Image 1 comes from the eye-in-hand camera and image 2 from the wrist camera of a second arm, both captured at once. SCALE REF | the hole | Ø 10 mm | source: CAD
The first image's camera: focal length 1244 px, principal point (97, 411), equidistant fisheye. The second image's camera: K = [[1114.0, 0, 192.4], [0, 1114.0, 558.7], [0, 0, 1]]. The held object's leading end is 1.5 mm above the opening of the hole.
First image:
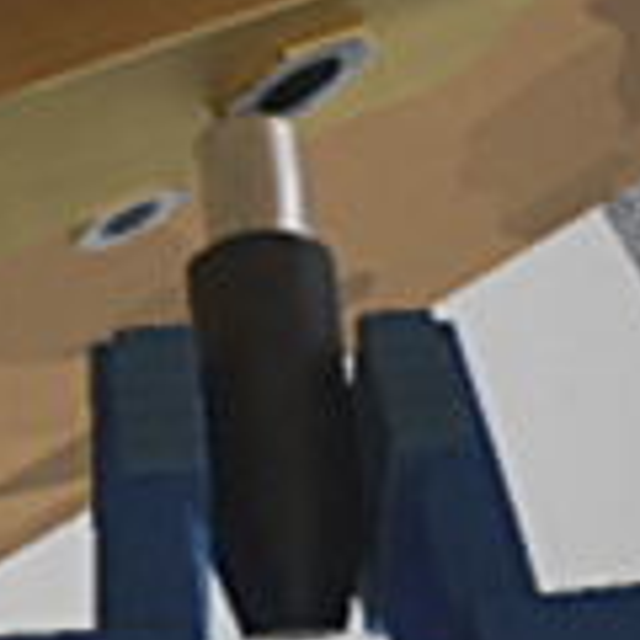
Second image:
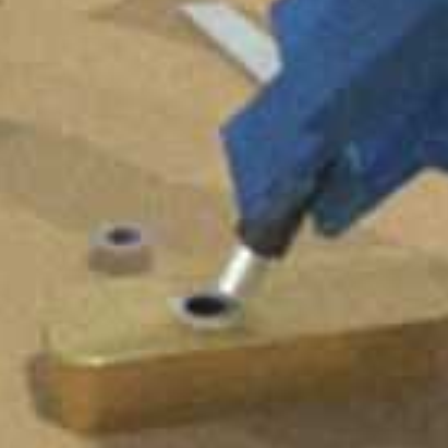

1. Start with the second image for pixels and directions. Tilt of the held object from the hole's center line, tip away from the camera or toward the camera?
Toward
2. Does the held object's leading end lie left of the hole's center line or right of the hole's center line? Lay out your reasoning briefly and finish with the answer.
Tip at (232, 294), hole at (204, 306)
Gap along the axis ≈ 1.5 mm
Pushed straight in, it lands at (231, 300)
Its miss has a component of 27.4 px right
Scale that way ≈ 4.28 px/mm
Offset = 27.4 / 4.28 = 6.4 mm
Answer: Right
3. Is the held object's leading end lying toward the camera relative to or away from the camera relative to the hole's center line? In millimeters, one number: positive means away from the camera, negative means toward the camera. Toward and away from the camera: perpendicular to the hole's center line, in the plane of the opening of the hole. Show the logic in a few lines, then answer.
The second image: tip at (232, 294), hole at (204, 306)
The first image: tip at (243, 127), hole at (298, 87)
Let g be the gap along the axis, d the offset away from the second image's camera, and s the offset to the right in the second image
s ≈ 6.4 mm
In the second image it looks 2.7 mm out along the axis: 0.86 g + 0.52 d - 0.01 s = 2.7
In the first image it looks -6.3 mm across the axis (right is positive): -0.76 d - 0.65 s = -6.3
Solving: g = 1.5 mm, d = 2.8 mm
Answer: 2.8
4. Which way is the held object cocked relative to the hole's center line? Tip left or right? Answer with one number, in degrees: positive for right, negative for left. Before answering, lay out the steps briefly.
Tip at (232, 294)
10 mm back along its center line: (251, 257)
If it were straight, that would be at (233, 255)
The difference has a component of 18.3 px right
At about 4.39 px/mm, that's 18.3 / 4.39 = 4.2 mm
Its rear end leans asin(4.2 / 10) = 25° that way, so its tip points left
Answer: -25
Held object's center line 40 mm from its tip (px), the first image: (288, 557)
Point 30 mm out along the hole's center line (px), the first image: (462, 361)
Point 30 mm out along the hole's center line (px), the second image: (206, 183)
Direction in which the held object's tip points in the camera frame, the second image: [-0.43, 0.71, 0.56]
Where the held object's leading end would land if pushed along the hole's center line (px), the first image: (235, 114)
